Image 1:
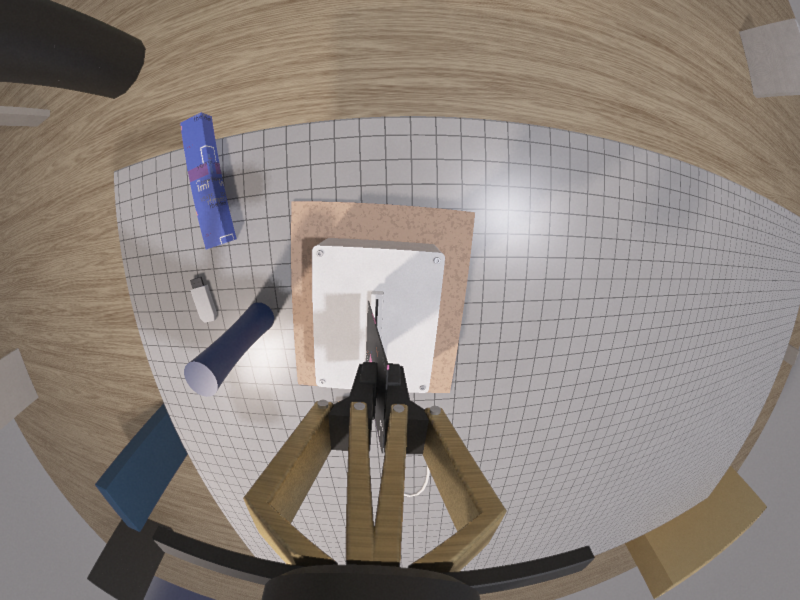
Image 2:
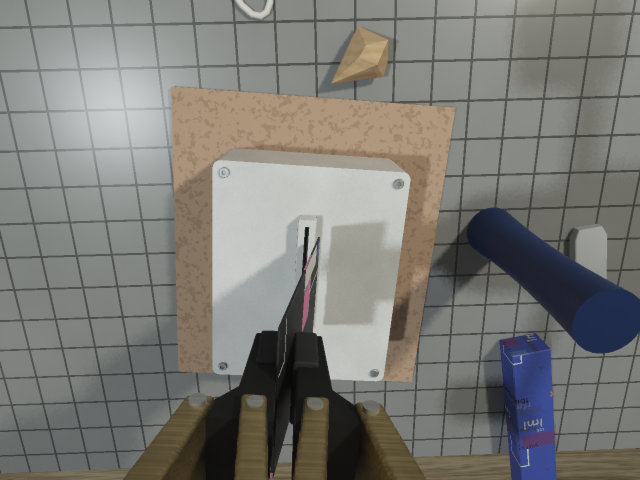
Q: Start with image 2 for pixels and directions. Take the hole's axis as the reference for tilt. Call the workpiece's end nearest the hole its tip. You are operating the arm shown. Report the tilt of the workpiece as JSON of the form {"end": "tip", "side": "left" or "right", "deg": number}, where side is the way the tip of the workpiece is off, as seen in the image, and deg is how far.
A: {"end": "tip", "side": "right", "deg": 9.3}

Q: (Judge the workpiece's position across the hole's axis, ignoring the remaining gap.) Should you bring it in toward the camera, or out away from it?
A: In toward the camera

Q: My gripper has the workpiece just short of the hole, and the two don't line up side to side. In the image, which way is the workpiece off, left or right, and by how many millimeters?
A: Right, 5 mm

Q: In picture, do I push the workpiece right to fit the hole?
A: No
